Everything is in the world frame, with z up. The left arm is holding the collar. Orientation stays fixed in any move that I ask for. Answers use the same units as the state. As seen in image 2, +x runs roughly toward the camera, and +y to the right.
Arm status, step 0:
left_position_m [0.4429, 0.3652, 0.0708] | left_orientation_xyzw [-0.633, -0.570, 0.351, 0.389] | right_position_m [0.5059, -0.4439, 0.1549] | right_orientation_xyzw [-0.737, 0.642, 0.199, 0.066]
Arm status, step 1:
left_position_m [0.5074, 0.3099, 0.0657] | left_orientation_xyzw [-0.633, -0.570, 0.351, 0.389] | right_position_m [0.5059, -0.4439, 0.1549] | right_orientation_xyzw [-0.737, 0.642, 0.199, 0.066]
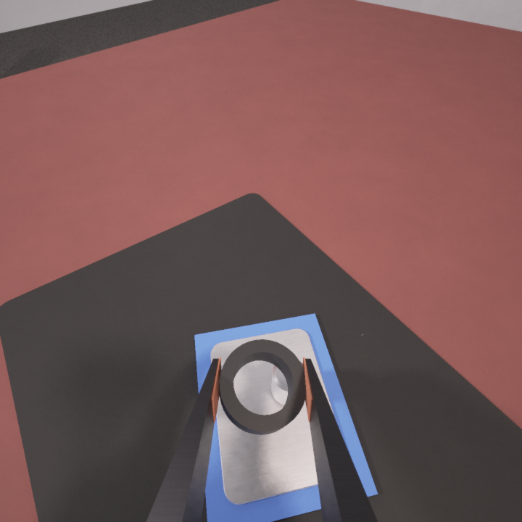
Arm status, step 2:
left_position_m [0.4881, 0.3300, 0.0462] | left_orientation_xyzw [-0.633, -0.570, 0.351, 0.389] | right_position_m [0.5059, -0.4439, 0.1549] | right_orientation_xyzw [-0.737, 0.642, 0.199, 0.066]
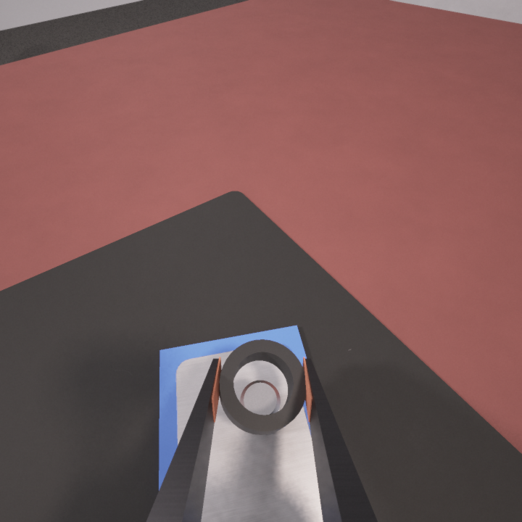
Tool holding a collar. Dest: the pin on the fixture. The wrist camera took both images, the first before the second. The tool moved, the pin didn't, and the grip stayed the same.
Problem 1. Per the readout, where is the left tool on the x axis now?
0.4881

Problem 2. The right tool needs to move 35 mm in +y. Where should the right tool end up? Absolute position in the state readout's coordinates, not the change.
[0.5059, -0.4089, 0.1549]
